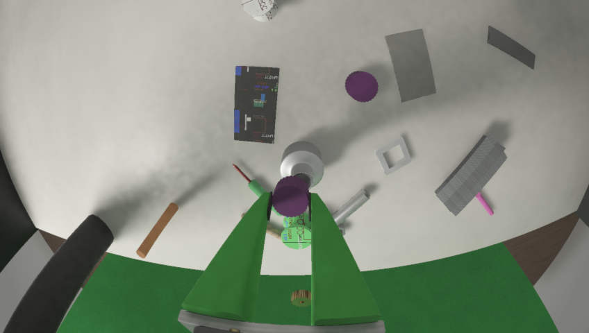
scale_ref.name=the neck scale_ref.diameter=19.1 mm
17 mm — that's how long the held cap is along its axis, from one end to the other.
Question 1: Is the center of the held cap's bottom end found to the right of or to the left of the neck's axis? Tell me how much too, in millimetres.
left, 7.2 mm
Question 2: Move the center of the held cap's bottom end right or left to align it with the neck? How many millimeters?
right, 7.2 mm
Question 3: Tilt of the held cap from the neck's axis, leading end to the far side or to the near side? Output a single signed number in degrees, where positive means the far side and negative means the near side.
+5
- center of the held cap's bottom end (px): (292, 191)
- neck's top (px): (301, 182)
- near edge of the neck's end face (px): (302, 172)
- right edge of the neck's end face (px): (313, 183)
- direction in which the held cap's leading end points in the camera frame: [0.08, -0.36, 0.93]
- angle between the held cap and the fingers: 10°
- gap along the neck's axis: 12.5 mm
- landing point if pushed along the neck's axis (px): (292, 182)
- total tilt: 6°
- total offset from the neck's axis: 7.2 mm
